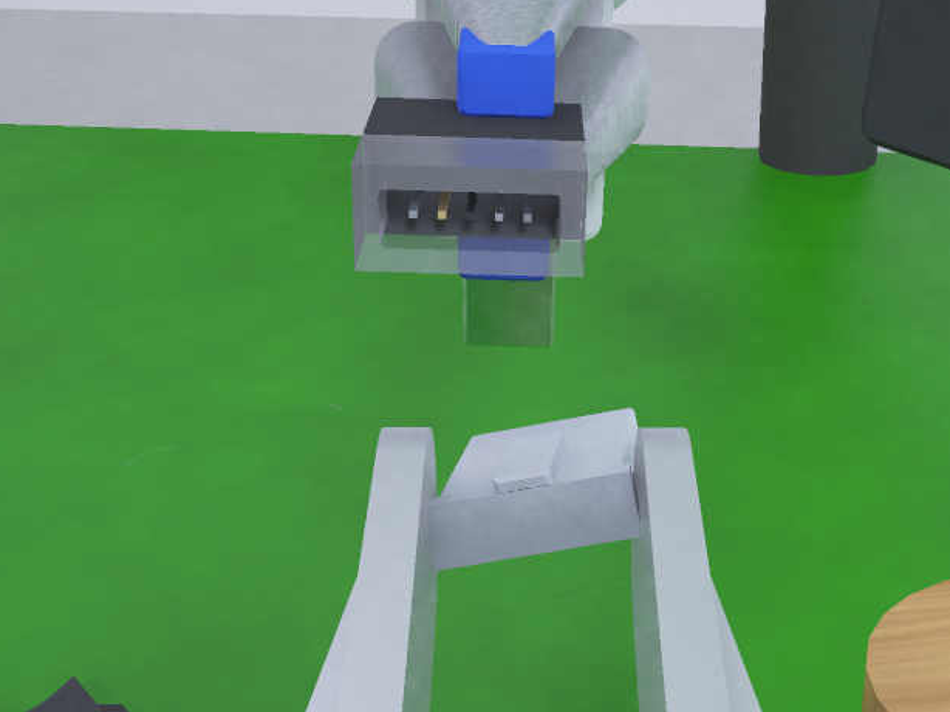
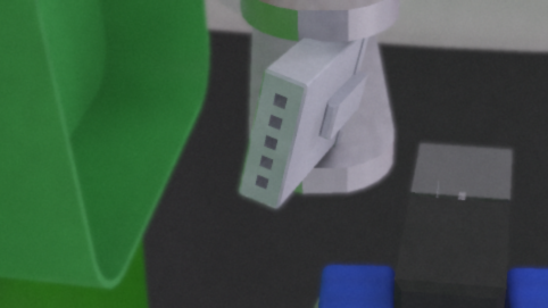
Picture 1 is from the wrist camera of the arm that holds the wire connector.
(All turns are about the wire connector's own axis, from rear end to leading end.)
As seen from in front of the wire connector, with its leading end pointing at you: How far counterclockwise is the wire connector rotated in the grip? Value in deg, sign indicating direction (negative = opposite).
-12

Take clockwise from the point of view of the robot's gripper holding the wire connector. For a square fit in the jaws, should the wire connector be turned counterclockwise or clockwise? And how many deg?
Clockwise, 12°

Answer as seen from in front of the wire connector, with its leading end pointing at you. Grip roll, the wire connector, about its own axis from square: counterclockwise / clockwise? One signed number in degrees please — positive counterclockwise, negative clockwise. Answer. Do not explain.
-12

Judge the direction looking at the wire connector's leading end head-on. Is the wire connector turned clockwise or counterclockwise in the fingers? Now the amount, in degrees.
Clockwise, 12°
